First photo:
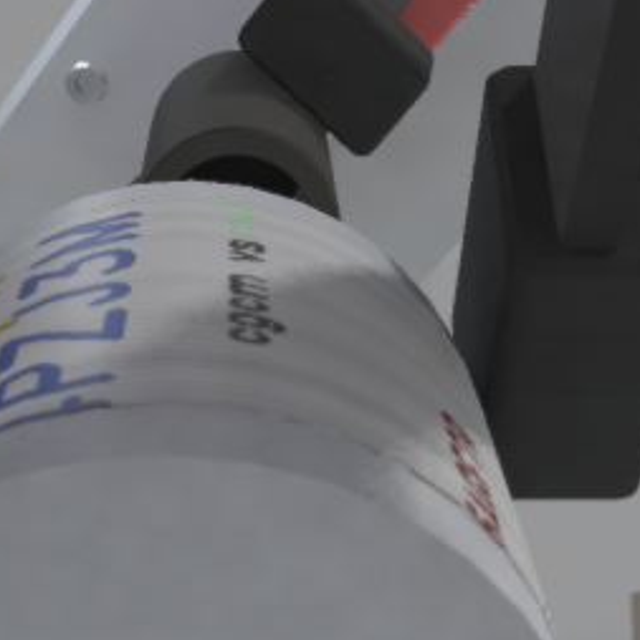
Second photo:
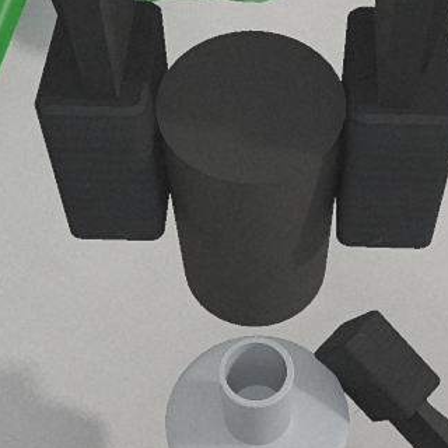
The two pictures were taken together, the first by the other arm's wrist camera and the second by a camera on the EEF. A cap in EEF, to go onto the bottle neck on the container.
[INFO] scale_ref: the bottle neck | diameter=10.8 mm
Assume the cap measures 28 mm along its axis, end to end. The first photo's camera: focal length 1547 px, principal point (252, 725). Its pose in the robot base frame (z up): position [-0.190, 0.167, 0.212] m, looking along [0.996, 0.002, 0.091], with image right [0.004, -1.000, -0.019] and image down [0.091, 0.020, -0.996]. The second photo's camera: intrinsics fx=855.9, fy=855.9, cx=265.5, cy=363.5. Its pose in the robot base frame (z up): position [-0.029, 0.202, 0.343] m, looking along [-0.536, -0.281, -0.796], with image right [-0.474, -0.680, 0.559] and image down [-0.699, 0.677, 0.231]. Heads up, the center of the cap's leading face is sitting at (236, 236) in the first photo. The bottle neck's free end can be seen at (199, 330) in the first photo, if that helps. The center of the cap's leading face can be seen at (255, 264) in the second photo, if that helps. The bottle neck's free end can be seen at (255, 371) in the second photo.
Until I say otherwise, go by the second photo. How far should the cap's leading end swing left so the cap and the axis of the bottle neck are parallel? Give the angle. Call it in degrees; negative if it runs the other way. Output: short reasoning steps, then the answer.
Leading end at (255, 264)
20 mm back along its center line: (252, 158)
If it were straight, that would be at (252, 159)
The difference has a component of 0.2 px right
At about 10.63 px/mm, that's 0.2 / 10.63 = 0.0 mm
Its rear end leans asin(0.0 / 20) = 0° that way
So: 0
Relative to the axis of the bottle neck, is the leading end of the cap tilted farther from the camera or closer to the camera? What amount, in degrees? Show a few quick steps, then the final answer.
If it were straight, the cap would be seen about 29° from end-on
It's seen about 30° from end-on
Its rear end leans 30 - 29 = 1° farther from the camera, so its leading end points closer to the camera
So: closer, 1 deg
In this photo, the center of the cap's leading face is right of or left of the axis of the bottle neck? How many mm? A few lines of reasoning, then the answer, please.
Leading end at (255, 264), bottle neck at (255, 371)
Gap along the axis ≈ 25.3 mm
Pushed straight on, it lands at (257, 351)
Its miss has a component of 2.3 px right
Scale that way ≈ 7.04 px/mm
Offset = 2.3 / 7.04 = 0.3 mm
So: right, 0.3 mm
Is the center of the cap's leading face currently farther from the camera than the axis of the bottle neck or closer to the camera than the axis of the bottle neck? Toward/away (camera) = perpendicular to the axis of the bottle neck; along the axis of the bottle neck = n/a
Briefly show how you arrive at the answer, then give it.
The second photo: leading end at (255, 264), bottle neck at (255, 371)
The first photo: leading end at (236, 236), bottle neck at (199, 330)
Let g be the gap along the axis, d the offset away from the second photo's camera, and s the offset to the right in the second photo
s ≈ 0.3 mm
In the second photo it looks 12.3 mm out along the axis: 0.38 g + 0.93 d = 12.3
In the first photo it looks 7.3 mm out along the axis: 0.35 g - 0.6 d + 0.72 s = 7.3
Solving: g = 25.2 mm, d = 2.9 mm
So: farther
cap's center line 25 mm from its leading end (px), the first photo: (237, 152)
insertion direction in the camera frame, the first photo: [0.01, 0.57, -0.82]
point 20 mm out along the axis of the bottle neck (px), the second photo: (253, 308)
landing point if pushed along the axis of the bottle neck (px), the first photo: (237, 358)
